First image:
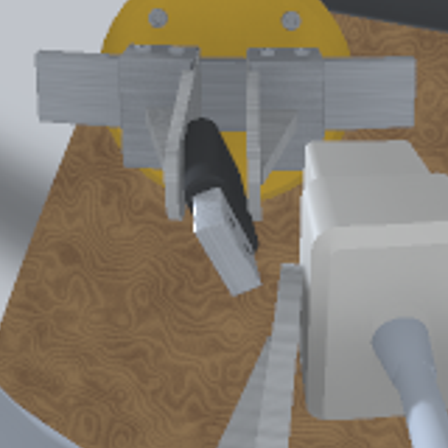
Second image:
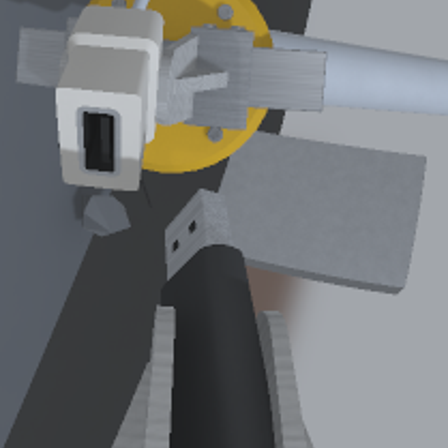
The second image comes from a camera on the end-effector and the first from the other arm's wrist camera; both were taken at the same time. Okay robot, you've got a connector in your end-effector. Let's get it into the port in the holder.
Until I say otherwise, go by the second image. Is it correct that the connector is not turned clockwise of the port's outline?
No

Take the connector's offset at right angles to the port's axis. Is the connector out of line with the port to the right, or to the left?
right

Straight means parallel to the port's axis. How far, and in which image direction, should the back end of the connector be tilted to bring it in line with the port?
6° to the left

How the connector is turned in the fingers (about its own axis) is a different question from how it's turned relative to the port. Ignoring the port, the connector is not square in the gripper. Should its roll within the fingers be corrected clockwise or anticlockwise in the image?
Anticlockwise

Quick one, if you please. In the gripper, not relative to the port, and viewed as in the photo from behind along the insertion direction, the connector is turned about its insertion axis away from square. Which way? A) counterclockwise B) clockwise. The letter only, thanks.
B

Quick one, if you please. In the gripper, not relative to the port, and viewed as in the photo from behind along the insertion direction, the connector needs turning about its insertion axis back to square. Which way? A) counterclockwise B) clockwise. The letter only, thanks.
A

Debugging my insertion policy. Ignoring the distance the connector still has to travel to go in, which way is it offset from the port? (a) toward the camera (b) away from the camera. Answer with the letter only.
b

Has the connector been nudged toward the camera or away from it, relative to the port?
Away from it

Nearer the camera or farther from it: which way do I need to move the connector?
Nearer the camera.
